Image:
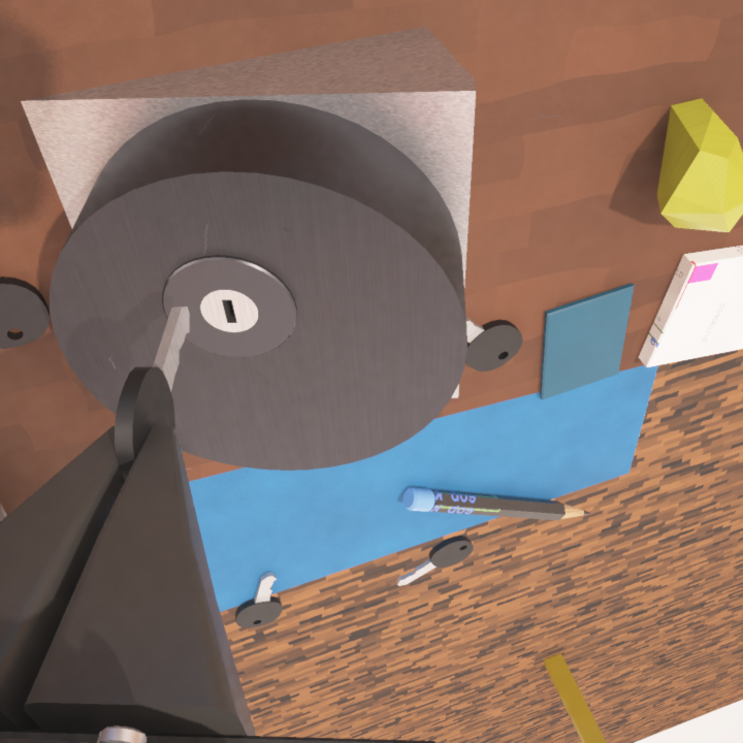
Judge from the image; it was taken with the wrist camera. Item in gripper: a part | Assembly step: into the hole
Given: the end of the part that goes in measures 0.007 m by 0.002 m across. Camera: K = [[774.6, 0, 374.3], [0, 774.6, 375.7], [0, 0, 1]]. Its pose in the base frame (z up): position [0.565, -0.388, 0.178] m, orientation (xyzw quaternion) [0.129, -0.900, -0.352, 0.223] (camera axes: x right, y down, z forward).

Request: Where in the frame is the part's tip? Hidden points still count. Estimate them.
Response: [183, 310]
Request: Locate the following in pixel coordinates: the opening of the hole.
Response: [229, 311]
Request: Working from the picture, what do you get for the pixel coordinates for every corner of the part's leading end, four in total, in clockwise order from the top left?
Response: [177, 306], [187, 306], [189, 314], [180, 314]
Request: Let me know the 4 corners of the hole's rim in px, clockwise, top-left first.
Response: [221, 299], [231, 299], [237, 323], [227, 323]
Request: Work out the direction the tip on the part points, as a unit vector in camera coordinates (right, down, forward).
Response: [0.04, -0.73, 0.68]
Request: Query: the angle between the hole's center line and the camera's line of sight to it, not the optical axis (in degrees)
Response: 44
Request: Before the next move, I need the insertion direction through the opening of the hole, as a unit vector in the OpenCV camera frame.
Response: [0.03, -0.74, 0.68]
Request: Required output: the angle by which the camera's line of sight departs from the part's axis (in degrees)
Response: 45
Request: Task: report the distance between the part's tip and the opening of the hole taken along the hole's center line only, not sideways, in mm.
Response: 11.1
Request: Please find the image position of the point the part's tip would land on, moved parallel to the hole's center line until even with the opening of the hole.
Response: [194, 275]
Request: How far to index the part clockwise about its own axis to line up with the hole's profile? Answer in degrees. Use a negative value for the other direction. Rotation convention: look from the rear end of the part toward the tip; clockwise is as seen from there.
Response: 0
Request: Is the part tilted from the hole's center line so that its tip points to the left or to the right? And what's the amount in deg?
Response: 0°
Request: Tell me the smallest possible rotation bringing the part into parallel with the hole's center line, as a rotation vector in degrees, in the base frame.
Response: [0, 0, 0]
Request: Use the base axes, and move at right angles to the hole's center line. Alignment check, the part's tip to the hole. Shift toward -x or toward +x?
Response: -x
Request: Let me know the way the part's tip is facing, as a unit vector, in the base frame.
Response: [-0.31, -0.15, -0.94]
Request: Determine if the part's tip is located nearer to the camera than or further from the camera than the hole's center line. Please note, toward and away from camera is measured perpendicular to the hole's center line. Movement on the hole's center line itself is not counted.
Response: nearer
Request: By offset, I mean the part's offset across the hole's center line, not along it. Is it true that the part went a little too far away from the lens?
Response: No
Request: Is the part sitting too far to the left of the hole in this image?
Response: Yes
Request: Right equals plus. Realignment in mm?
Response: 9.4 mm
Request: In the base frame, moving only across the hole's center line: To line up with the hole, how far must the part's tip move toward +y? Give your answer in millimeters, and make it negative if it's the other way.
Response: 7.0
